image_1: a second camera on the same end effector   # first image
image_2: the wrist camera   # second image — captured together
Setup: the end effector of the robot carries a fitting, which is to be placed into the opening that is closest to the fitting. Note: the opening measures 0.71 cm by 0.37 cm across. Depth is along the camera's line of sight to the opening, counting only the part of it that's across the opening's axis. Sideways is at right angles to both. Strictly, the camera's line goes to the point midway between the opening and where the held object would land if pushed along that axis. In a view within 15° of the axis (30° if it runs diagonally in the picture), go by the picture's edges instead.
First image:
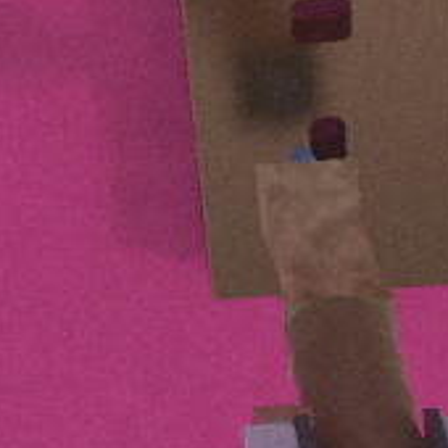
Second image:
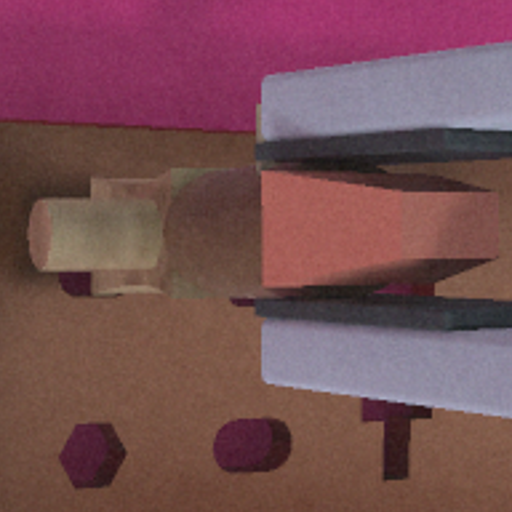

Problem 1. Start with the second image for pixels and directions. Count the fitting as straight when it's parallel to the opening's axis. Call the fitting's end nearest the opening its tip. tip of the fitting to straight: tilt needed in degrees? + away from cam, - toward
-3°
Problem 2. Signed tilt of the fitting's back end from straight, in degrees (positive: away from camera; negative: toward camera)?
-3°
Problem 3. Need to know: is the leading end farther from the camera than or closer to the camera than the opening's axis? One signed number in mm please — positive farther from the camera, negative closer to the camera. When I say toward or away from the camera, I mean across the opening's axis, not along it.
1
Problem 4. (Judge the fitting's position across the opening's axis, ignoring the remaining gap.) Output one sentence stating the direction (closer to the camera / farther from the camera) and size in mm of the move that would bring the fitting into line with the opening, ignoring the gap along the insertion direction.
Move it 1 mm closer to the camera.
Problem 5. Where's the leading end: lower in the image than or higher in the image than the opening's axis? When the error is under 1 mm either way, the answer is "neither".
Higher
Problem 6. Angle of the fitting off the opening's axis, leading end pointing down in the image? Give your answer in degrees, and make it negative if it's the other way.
2
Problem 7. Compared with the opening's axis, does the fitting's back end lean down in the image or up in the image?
Up
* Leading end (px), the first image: (299, 158)
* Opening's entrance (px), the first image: (328, 142)
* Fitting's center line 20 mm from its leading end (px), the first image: (336, 320)
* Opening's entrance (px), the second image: (96, 275)
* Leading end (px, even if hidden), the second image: (124, 236)
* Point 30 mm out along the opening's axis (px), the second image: (263, 291)
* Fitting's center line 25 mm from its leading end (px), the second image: (251, 232)
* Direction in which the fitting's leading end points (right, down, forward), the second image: [-0.46, 0.02, 0.89]
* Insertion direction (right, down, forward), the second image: [-0.50, -0.01, 0.86]
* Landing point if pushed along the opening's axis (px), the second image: (109, 236)
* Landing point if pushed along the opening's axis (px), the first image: (293, 136)
